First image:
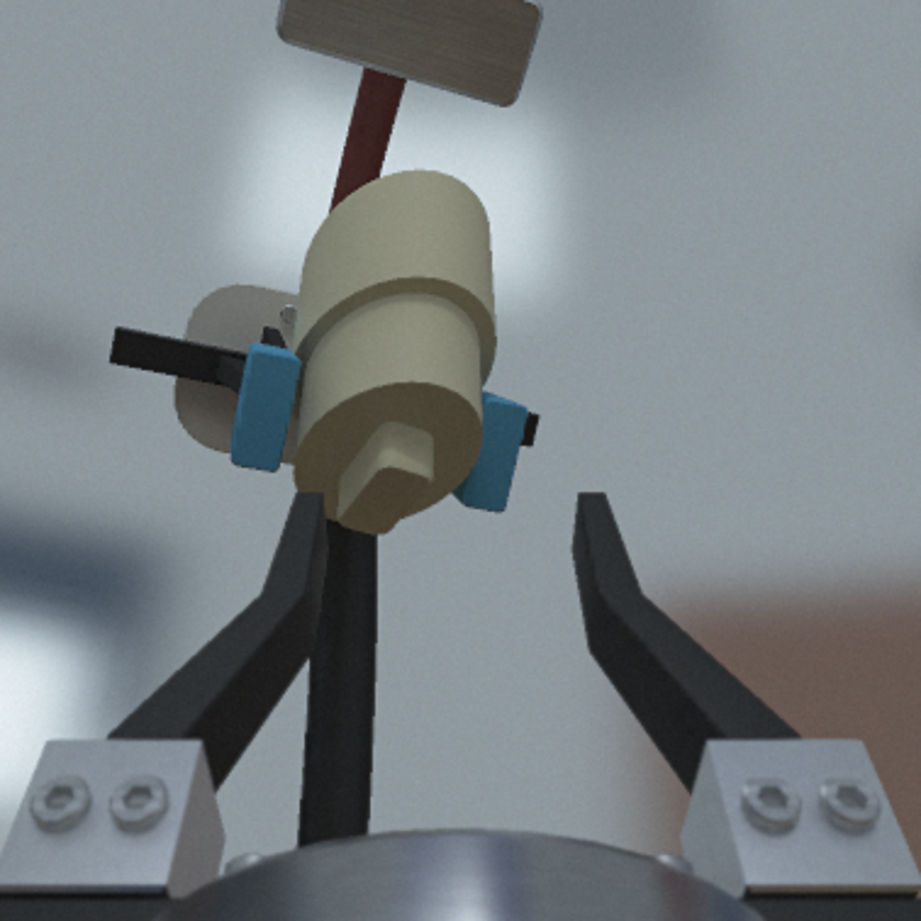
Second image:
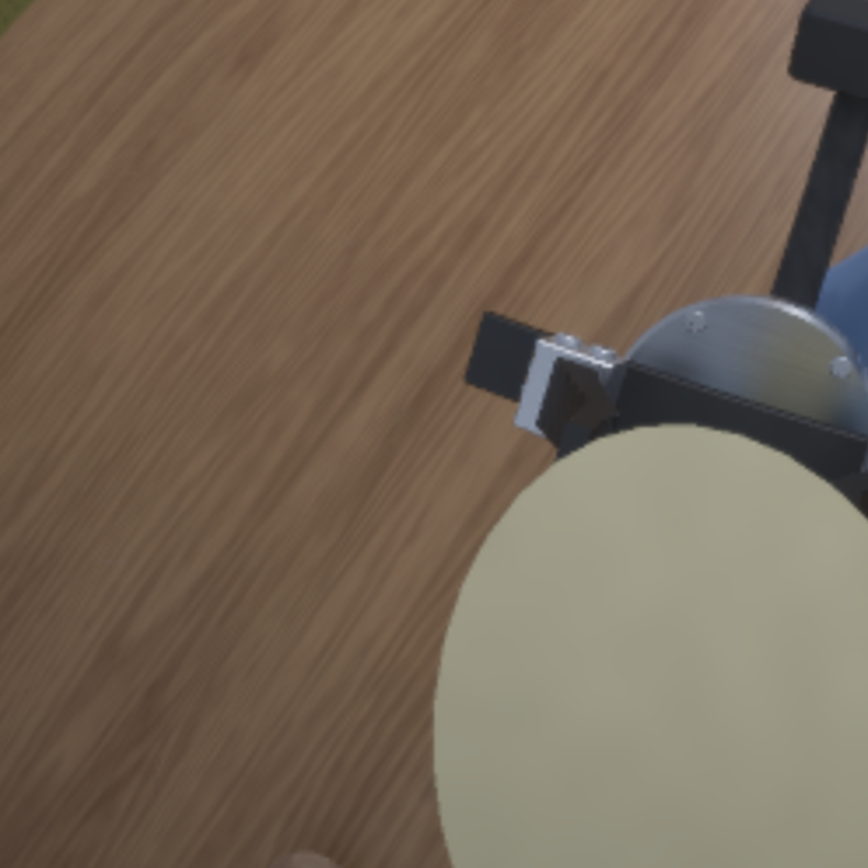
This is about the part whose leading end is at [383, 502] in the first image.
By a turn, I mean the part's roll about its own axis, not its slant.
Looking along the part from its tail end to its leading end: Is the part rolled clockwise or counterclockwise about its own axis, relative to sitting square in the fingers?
Counterclockwise

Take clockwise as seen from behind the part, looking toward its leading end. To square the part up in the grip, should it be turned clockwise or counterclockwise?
Clockwise
